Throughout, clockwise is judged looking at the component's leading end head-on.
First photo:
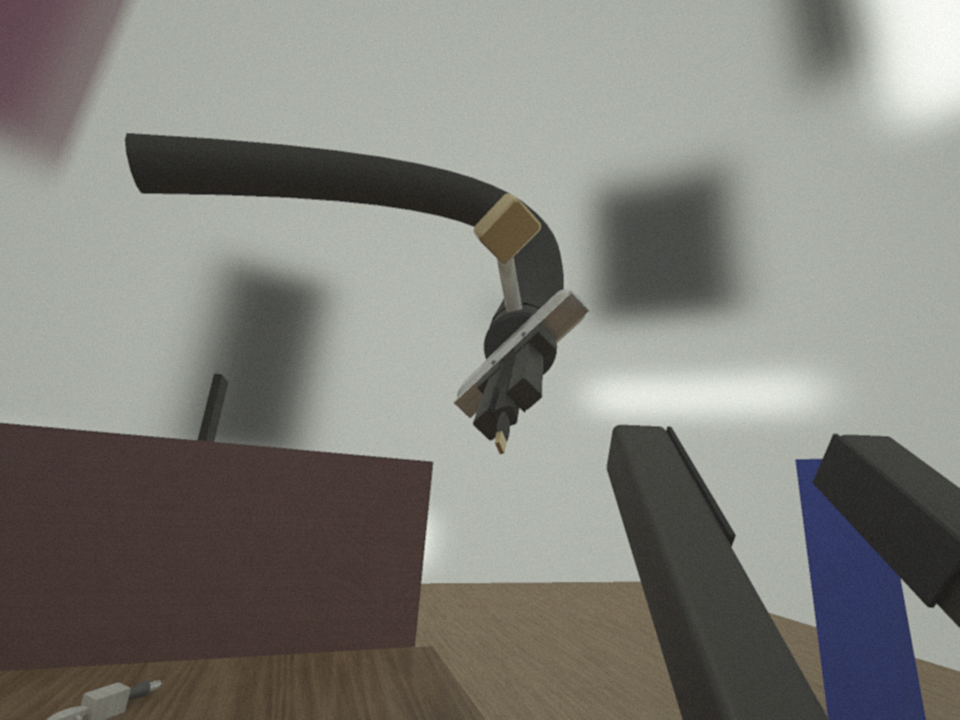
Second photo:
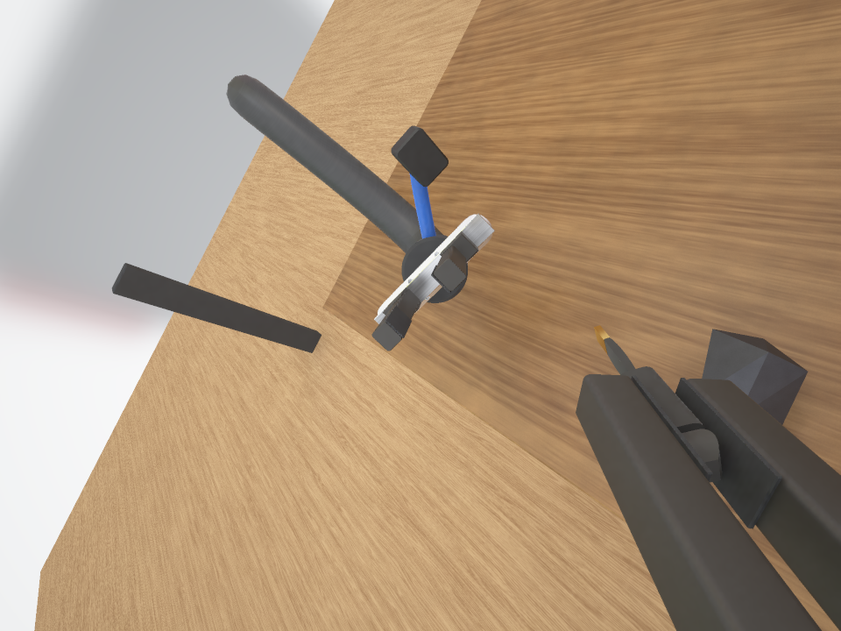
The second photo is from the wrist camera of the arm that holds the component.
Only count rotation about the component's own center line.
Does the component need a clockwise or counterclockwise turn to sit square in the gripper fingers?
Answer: counterclockwise

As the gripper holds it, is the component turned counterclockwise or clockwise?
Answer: clockwise
